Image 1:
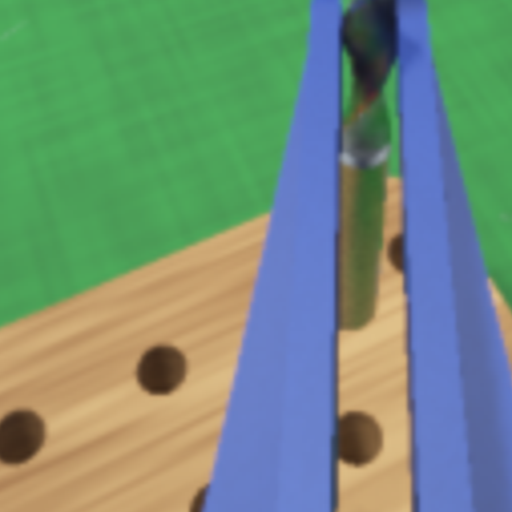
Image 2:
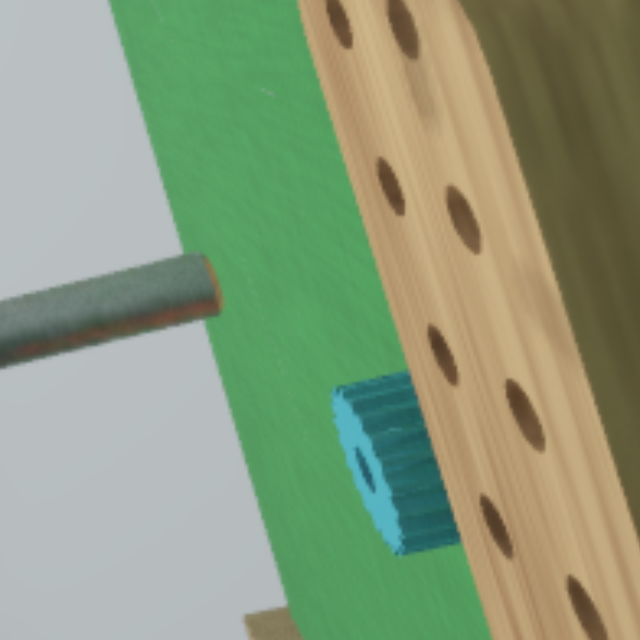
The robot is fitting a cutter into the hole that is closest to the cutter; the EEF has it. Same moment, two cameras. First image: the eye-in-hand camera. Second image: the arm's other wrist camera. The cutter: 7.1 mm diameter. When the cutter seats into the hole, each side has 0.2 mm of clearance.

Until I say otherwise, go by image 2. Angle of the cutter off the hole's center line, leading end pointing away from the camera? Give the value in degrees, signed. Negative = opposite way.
0

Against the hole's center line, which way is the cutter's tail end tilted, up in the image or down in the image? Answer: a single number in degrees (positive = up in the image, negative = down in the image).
0

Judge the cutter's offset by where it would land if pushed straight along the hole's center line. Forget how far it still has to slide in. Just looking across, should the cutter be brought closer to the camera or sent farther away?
closer

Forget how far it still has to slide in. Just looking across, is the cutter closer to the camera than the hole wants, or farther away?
farther away
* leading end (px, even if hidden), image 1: (349,308)
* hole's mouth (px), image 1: (356,438)
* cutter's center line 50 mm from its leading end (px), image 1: (368,33)
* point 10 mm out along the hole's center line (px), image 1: (360,395)
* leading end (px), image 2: (214,281)
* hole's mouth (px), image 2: (463,219)
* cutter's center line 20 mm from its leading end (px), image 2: (35,325)
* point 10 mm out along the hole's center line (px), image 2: (366,243)
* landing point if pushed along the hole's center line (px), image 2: (454,222)
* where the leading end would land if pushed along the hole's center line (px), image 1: (341,421)

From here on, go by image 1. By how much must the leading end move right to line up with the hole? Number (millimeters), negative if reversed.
2.3
